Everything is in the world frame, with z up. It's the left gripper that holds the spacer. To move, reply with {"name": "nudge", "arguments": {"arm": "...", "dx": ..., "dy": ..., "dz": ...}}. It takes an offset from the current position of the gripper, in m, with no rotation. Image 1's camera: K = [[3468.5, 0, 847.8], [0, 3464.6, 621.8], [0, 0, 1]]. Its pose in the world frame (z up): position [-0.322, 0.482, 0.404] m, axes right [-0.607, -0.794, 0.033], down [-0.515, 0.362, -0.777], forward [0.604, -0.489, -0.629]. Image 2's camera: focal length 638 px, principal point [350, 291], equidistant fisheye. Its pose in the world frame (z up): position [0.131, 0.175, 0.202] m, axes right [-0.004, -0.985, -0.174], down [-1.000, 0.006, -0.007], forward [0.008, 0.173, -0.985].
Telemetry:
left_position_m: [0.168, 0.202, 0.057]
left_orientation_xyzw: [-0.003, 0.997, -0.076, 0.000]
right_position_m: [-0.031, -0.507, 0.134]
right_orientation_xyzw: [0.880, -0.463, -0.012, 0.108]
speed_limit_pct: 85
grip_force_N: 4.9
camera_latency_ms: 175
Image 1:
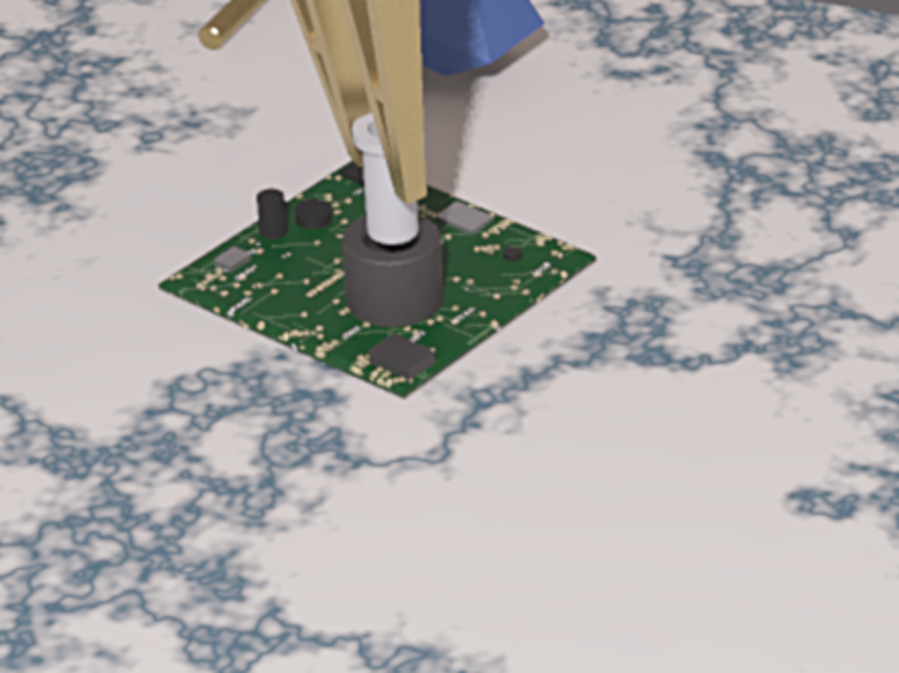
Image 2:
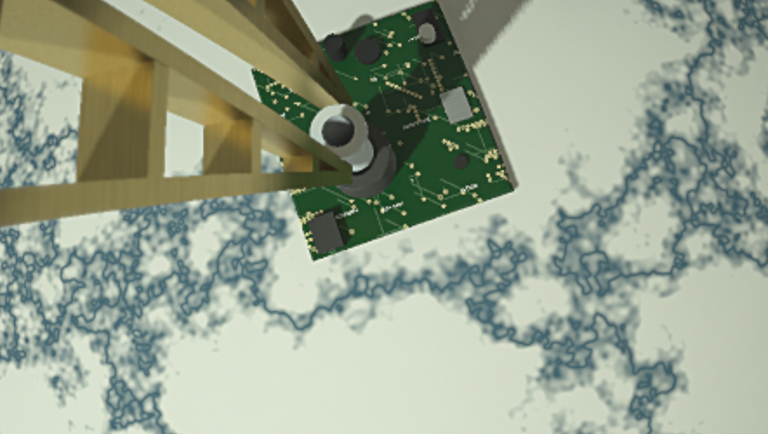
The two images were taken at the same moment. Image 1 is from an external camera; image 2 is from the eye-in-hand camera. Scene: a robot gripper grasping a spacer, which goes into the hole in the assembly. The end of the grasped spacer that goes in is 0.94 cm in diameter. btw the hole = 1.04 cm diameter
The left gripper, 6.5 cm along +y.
{"name": "nudge", "arguments": {"arm": "left", "dx": 0.000, "dy": 0.065, "dz": 0.000}}
